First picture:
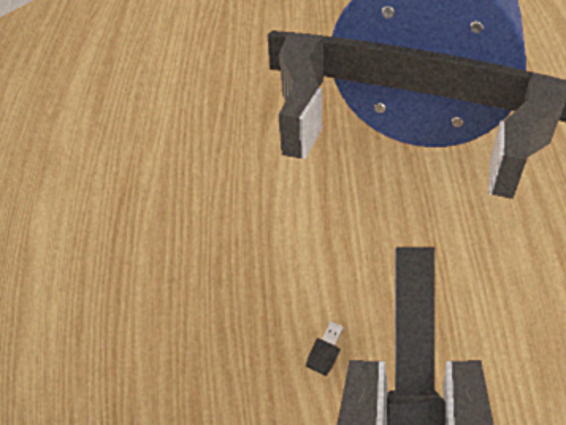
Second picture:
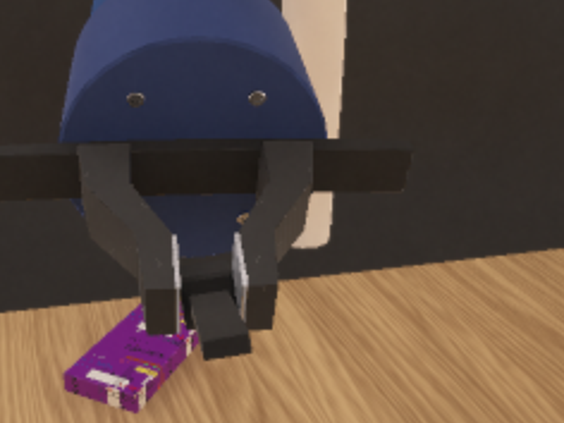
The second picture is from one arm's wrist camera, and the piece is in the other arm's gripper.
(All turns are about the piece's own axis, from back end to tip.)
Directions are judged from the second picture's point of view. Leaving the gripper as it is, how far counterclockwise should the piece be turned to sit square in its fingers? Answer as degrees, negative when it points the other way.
-6.7

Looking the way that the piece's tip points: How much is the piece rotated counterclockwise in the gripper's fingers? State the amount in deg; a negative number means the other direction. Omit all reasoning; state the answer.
-6.7

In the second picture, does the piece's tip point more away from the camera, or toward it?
Toward
